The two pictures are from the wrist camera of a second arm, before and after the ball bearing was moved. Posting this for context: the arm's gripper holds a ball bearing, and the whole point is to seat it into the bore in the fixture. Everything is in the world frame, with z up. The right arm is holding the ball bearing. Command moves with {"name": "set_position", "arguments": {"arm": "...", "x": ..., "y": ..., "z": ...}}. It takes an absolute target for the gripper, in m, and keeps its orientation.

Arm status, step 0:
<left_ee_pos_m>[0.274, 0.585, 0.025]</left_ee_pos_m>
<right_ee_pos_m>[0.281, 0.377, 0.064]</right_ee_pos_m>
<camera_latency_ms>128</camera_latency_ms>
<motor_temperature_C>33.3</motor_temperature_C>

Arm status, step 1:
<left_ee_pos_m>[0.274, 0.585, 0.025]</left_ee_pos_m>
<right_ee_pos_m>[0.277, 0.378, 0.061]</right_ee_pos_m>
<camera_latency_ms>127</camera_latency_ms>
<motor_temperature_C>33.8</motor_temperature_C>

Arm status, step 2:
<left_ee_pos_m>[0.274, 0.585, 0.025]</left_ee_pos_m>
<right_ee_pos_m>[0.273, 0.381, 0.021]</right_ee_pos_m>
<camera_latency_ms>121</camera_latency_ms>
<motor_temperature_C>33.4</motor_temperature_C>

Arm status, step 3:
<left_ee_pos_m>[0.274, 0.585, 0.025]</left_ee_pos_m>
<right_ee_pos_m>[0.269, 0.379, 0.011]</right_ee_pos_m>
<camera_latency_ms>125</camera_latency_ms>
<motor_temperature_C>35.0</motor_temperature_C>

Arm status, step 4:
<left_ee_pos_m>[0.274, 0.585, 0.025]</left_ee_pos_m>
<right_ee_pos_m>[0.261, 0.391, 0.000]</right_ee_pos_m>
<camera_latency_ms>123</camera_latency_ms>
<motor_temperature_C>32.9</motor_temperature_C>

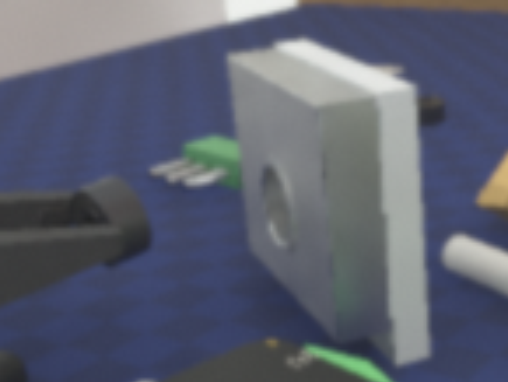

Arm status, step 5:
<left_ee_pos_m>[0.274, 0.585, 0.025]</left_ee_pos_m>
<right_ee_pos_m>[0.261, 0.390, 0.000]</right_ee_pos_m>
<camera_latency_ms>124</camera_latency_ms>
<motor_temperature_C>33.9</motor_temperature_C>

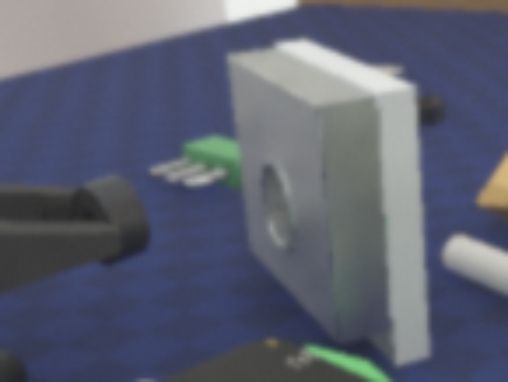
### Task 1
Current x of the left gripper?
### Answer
0.274

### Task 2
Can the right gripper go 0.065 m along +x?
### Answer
{"name": "set_position", "arguments": {"arm": "right", "x": 0.326, "y": 0.390, "z": 0.000}}
